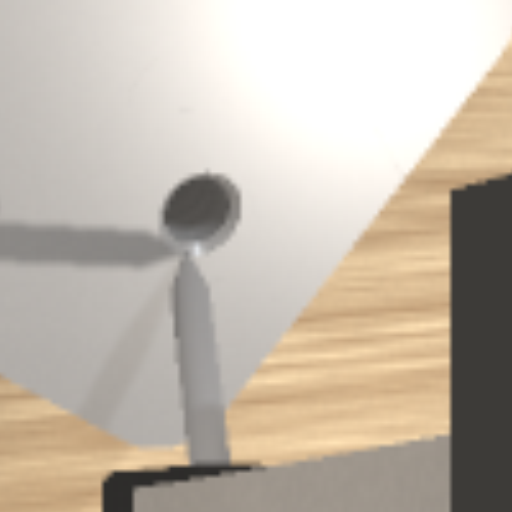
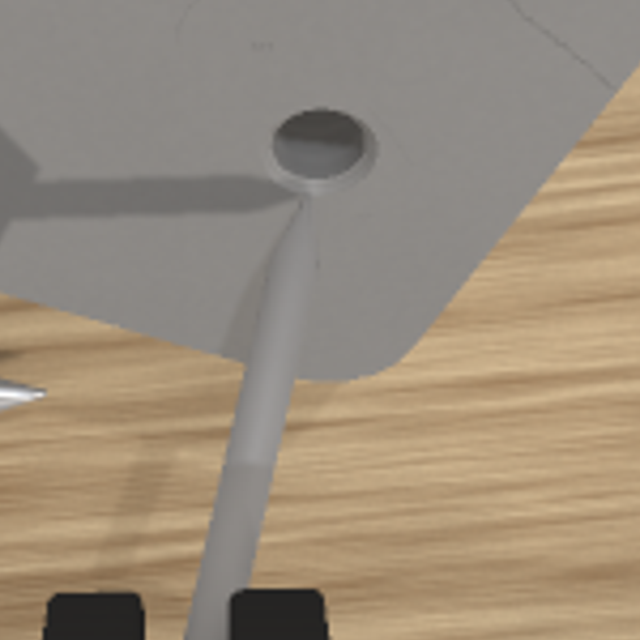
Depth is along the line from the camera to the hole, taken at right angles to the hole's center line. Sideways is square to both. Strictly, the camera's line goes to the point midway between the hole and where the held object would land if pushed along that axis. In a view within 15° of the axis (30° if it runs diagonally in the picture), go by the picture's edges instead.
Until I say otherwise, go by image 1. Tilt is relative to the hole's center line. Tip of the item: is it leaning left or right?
Right.

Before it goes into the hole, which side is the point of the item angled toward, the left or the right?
It's angled toward the right.

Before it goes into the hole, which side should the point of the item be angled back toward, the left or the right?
It should be angled back toward the left.

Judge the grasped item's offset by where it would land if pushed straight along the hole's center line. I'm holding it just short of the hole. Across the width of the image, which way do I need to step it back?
To the right.

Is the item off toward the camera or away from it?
away
